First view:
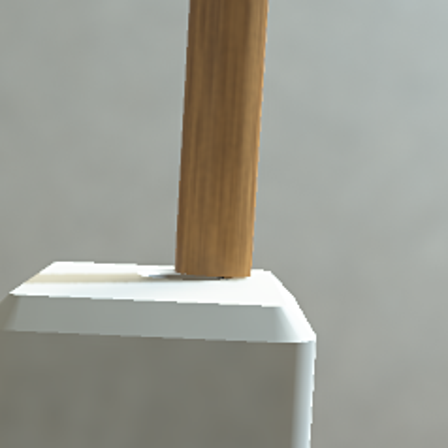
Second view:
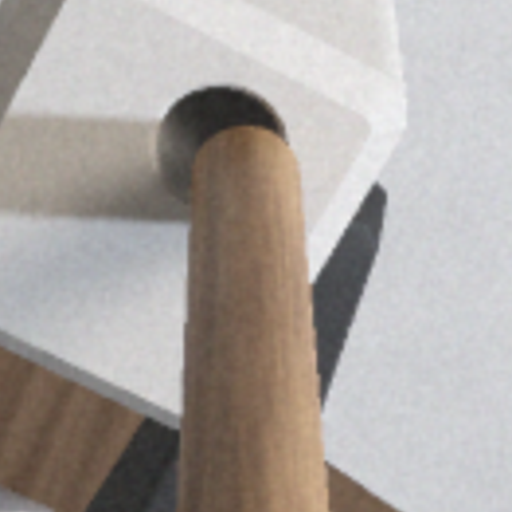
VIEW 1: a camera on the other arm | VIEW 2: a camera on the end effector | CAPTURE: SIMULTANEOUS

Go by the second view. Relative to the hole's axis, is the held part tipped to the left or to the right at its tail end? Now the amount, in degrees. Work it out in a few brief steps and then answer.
Tip at (245, 178)
30 mm back along its center line: (250, 386)
If it were straight, that would be at (233, 398)
The difference has a component of 15.8 px to the right
At about 18.62 px/mm, that's 15.8 / 18.62 = 0.8 mm
Its tail end leans asin(0.8 / 30) = 2° that way, so its tip points to the left
Answer: Right, 2 degrees
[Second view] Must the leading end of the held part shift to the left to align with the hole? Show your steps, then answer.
Tip at (245, 178), hole at (218, 148)
Gap along the axis ≈ 0.3 mm
Pushed straight in, it lands at (245, 176)
Its miss has a component of 29.0 px to the right
Scale that way ≈ 15.04 px/mm
Offset = 29.0 / 15.04 = 1.9 mm
Answer: Yes
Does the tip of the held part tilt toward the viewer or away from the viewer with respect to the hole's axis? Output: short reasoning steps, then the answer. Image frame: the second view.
If it were straight, the held part would be seen about 23° from end-on
It's seen about 22° from end-on
Its tail end leans 23 - 22 = 1° toward the viewer, so its tip points away from the viewer
Answer: Away
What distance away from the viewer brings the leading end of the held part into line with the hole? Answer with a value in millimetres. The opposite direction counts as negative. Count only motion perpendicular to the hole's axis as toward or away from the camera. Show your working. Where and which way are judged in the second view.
The second view: tip at (245, 178), hole at (218, 148)
The first view: tip at (212, 273), hole at (186, 274)
Let g be the gap along the axis, d the offset away from the second view's camera, and s the offset to the right in the second view
s ≈ 1.9 mm
In the second view it looks 1.8 mm out along the axis: 0.38 g + 0.92 d - 0.02 s = 1.8
In the first view it looks 0.2 mm out along the axis: 0.99 g - 0.1 d + 0.04 s = 0.2
Solving: g = 0.3 mm, d = 1.9 mm
Answer: -1.9
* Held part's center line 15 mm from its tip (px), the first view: (222, 113)
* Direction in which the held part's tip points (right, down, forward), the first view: [-0.06, 0.99, 0.09]
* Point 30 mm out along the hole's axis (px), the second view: (199, 362)
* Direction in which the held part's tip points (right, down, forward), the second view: [-0.03, -0.36, 0.93]
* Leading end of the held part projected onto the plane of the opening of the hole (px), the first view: (212, 276)
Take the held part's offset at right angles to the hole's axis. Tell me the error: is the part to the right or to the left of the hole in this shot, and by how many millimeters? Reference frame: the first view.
To the right, 2.5 millimeters
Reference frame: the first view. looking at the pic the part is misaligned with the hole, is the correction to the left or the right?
to the left
